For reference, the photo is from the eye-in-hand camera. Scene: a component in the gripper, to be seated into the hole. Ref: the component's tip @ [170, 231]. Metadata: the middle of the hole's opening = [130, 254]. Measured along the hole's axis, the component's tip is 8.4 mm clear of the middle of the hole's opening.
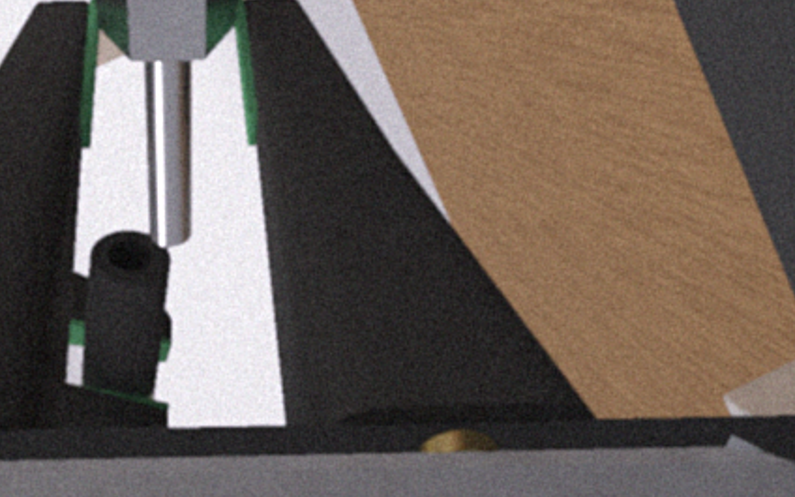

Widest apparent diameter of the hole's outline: 45 px
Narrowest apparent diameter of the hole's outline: 30 px
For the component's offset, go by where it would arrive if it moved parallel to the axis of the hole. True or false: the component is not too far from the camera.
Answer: True
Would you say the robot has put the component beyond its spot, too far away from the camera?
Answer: No
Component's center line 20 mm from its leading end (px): [168, 121]
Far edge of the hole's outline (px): [132, 240]
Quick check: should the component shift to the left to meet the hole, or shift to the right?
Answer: It should shift to the left.
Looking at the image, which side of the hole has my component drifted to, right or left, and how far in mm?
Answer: Right, 5 mm
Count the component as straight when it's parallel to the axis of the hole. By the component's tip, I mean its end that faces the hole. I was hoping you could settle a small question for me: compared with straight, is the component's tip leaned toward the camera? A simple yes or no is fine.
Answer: No
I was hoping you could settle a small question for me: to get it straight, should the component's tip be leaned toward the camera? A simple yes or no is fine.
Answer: Yes
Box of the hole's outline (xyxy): [108, 240, 153, 270]
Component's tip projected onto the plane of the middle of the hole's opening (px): [165, 276]
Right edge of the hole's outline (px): [153, 257]
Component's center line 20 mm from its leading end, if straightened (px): [184, 112]
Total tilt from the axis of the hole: 8°
